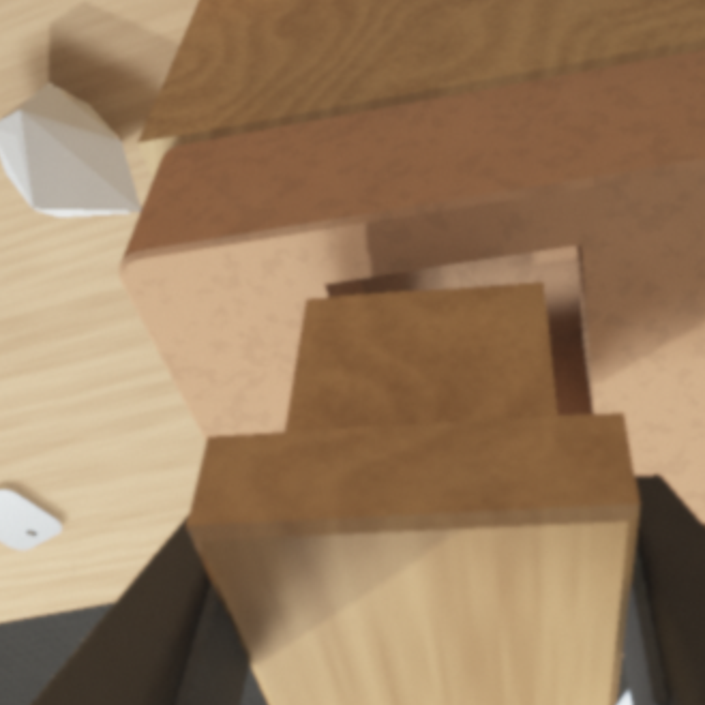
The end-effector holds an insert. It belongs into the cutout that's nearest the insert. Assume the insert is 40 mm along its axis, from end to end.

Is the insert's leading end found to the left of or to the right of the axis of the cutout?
Left

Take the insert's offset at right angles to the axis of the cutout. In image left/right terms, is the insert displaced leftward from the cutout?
Yes

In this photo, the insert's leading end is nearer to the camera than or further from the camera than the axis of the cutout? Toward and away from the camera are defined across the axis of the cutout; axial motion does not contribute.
Nearer

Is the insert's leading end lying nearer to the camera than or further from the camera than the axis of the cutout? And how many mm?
Nearer, 2.6 mm

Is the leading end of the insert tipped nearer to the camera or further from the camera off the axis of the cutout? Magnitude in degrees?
0°

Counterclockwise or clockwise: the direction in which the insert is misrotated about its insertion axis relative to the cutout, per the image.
clockwise

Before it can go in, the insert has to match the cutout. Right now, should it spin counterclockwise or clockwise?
counterclockwise

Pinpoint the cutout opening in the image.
[469, 362]

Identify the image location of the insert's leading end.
[434, 372]

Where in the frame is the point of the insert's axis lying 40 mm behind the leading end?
[428, 644]

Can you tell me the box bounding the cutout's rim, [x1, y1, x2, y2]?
[323, 244, 595, 456]

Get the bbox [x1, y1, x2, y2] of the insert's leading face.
[319, 284, 534, 446]

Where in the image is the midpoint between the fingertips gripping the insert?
[431, 524]

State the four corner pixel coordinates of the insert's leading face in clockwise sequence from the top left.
[319, 299], [532, 284], [534, 435], [352, 446]

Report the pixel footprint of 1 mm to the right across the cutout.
7.6

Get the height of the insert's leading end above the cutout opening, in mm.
4.8 mm

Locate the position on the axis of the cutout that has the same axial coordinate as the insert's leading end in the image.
[469, 387]

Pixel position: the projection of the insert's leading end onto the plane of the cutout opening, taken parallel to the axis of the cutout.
[434, 347]
